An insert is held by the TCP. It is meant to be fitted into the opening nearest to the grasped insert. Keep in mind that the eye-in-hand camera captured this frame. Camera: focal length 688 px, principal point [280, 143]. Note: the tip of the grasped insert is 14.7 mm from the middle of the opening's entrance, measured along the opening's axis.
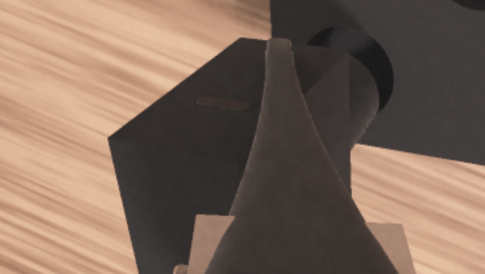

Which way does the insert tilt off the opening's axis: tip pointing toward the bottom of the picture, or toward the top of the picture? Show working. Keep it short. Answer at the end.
Tip at [336, 91]
50 mm back along its center line: [267, 169]
If it were straight, that would be at [267, 158]
The difference has a component of 11.5 px toward the bottom of the picture
At about 3.18 px/mm, that's 11.5 / 3.18 = 3.6 mm
Its rear end leans asin(3.6 / 50) = 4° that way, so its tip points toward the top of the picture
Final answer: Up

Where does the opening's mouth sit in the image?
[345, 75]

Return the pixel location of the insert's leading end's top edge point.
[336, 51]

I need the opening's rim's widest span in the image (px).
100

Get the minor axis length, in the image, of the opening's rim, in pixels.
88

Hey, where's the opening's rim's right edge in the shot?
[393, 83]

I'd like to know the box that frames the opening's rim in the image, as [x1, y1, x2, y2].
[299, 26, 393, 121]

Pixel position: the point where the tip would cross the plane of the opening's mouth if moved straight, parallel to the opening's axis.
[352, 76]
